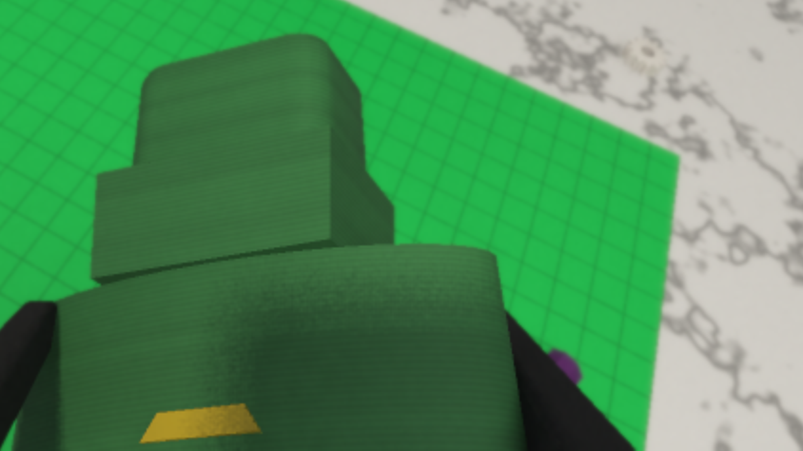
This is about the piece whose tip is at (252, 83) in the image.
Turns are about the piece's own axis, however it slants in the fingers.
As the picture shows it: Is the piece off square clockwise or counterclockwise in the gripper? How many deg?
Counterclockwise, 24°
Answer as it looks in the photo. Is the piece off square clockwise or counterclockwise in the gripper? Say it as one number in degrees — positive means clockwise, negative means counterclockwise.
-24
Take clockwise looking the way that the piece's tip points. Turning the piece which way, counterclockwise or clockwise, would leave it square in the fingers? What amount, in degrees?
Clockwise, 24°
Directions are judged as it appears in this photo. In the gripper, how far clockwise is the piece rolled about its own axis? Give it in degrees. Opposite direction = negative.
-24
